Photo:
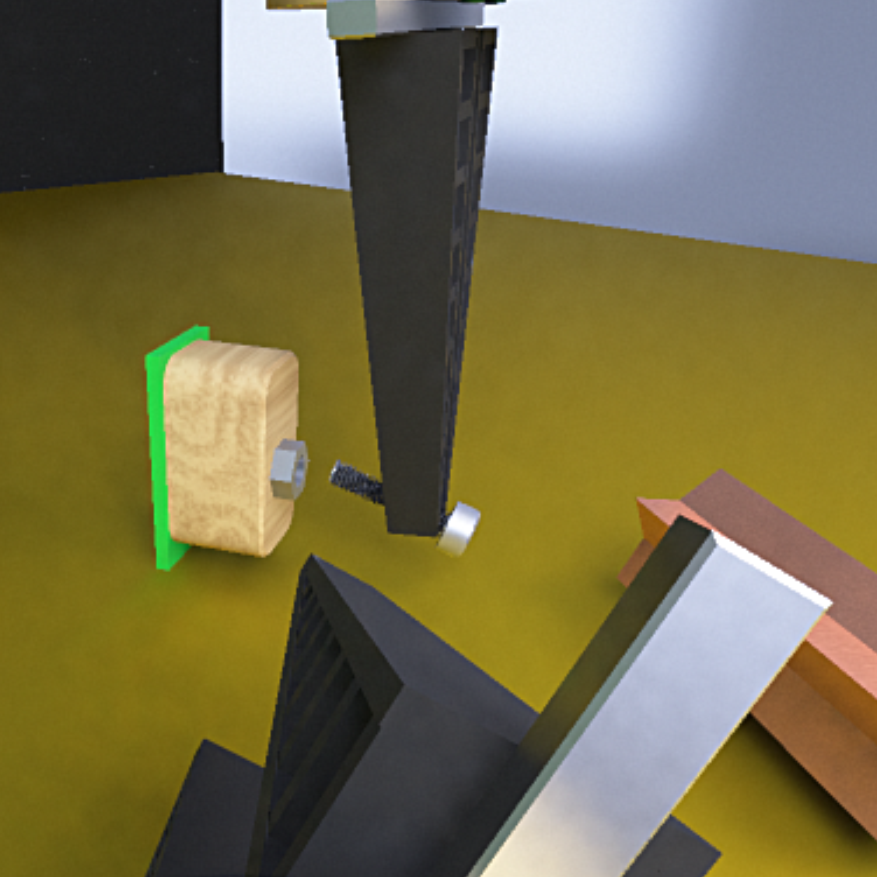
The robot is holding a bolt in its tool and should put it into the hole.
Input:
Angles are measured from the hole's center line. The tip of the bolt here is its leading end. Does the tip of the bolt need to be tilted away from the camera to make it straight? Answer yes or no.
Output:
yes

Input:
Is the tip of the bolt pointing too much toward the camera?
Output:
Yes

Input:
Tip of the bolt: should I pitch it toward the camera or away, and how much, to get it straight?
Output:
Away, 8°

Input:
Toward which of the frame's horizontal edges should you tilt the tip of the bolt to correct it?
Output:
Toward the bottom edge

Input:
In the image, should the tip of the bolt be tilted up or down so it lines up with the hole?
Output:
down

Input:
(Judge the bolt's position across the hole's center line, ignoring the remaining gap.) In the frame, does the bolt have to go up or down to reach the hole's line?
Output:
It has to go down in the frame.

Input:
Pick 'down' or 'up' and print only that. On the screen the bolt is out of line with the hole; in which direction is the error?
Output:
up
